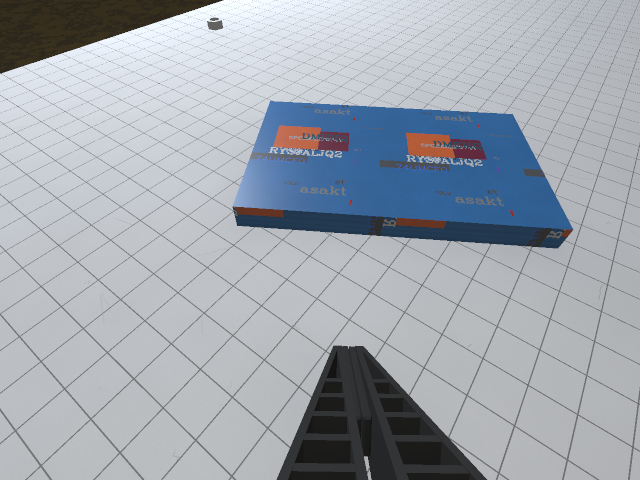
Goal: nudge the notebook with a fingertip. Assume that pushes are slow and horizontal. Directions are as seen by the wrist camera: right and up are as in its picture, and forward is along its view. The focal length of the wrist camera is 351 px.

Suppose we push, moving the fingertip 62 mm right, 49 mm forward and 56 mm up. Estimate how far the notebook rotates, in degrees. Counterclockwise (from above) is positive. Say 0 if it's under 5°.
15
